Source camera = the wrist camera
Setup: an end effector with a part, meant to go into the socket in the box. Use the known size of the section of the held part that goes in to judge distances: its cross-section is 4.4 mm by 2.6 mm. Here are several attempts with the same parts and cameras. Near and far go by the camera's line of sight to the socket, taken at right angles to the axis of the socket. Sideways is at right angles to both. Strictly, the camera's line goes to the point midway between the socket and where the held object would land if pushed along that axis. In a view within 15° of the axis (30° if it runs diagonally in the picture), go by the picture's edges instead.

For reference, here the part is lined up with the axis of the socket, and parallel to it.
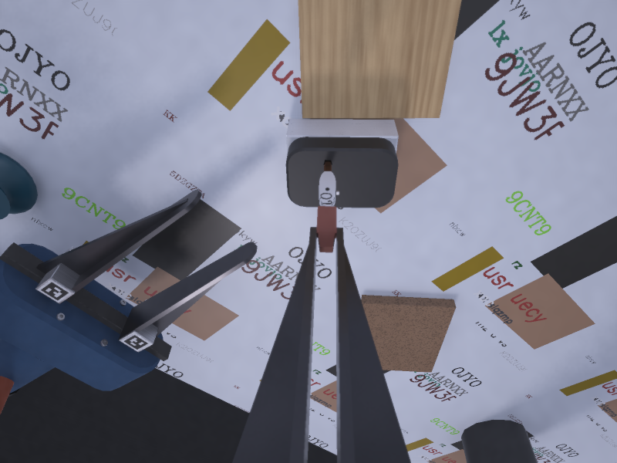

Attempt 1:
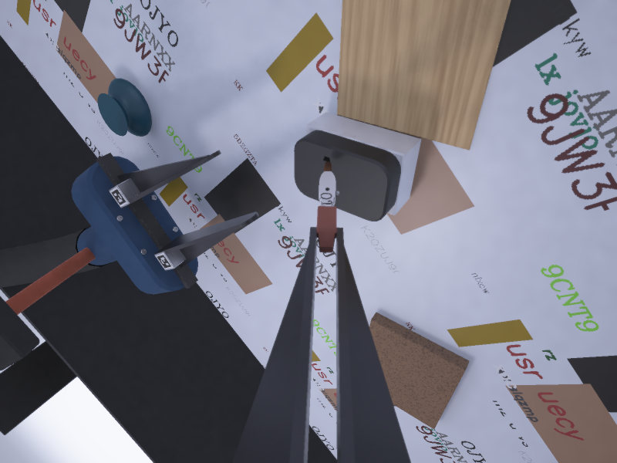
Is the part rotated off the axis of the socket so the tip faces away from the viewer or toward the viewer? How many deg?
22.2° away

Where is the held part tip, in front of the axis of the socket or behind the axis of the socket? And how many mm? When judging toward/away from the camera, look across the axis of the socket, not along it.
2.3 mm in front

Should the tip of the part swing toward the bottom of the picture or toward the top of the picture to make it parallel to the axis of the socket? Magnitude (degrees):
22.7° down

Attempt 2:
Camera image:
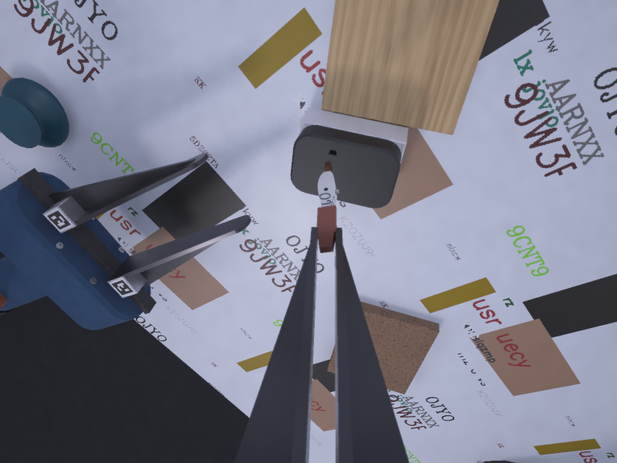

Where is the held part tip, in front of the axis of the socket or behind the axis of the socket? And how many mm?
1.4 mm behind

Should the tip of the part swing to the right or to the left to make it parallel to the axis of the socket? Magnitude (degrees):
11.1° right

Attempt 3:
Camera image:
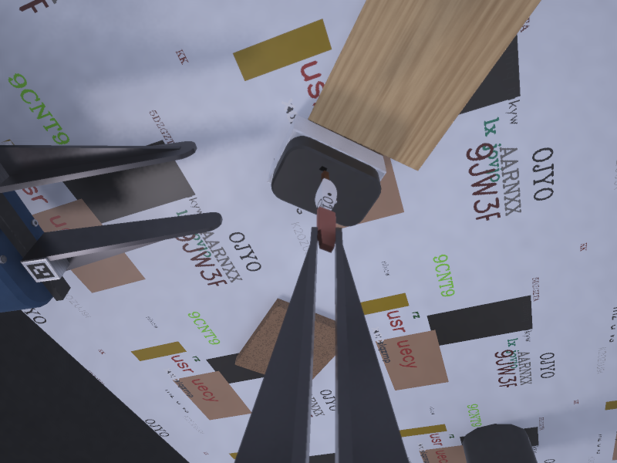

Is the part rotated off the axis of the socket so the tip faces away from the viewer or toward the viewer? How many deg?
3.0° away

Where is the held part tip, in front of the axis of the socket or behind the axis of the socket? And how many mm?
2.7 mm in front

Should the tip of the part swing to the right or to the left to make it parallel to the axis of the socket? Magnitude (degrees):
0.6° right

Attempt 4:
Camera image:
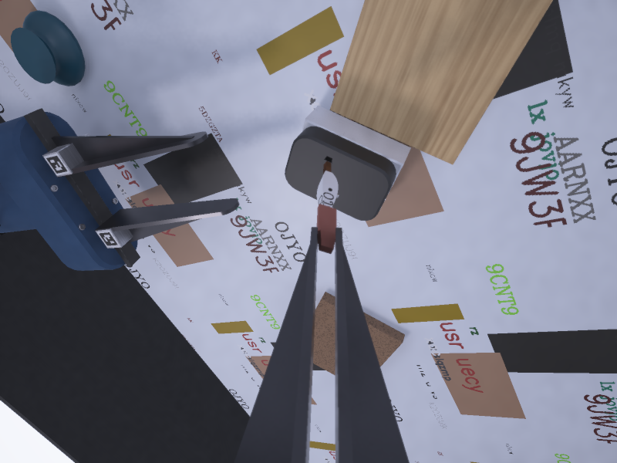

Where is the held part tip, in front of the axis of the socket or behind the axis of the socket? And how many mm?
3.4 mm in front

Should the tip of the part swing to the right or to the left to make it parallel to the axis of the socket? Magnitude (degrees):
16.9° right

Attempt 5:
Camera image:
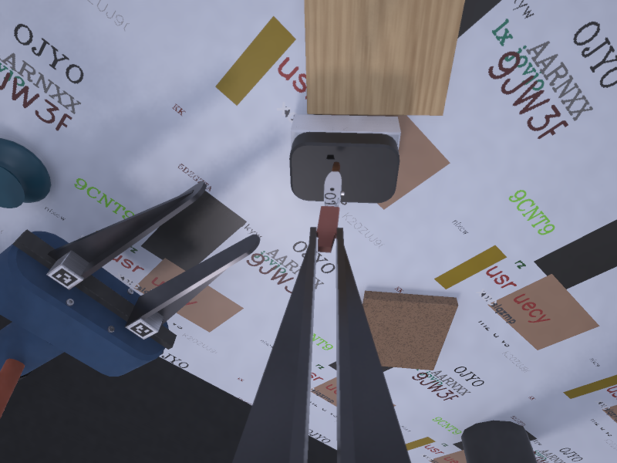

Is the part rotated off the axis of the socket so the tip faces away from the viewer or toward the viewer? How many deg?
0.1° toward

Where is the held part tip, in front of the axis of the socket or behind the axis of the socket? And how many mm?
0.1 mm in front

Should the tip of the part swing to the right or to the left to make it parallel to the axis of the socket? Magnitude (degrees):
2.4° left

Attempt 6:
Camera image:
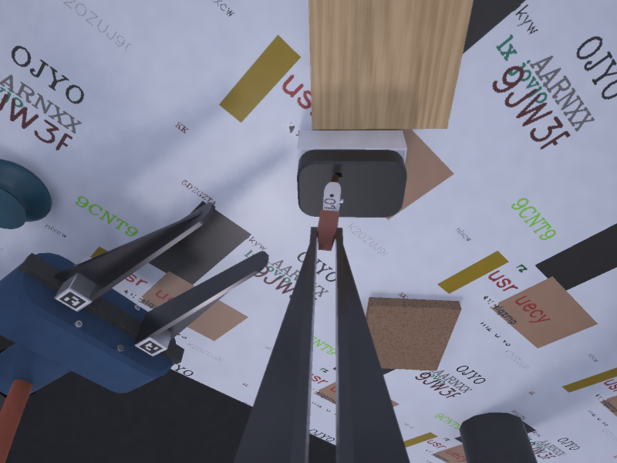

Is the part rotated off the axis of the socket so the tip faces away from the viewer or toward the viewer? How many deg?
8.9° away

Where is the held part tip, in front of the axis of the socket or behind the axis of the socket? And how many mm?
0.3 mm in front

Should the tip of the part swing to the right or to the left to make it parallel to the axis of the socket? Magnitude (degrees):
3.5° left

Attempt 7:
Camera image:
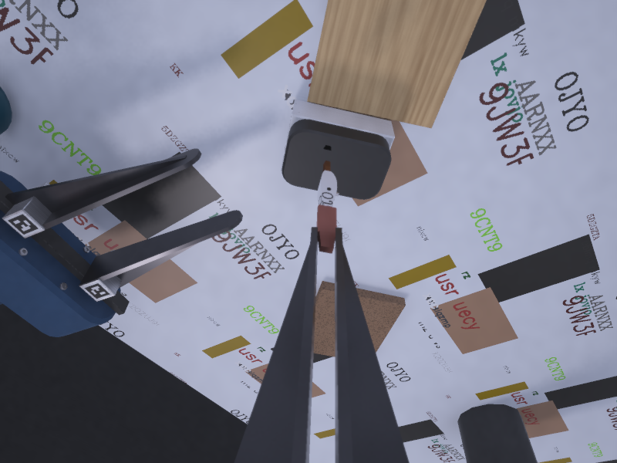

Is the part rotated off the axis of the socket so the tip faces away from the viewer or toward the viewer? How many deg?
0.2° away

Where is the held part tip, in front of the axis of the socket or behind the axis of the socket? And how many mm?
0.1 mm behind

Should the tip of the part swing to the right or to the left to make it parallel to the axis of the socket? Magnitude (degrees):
0.5° right
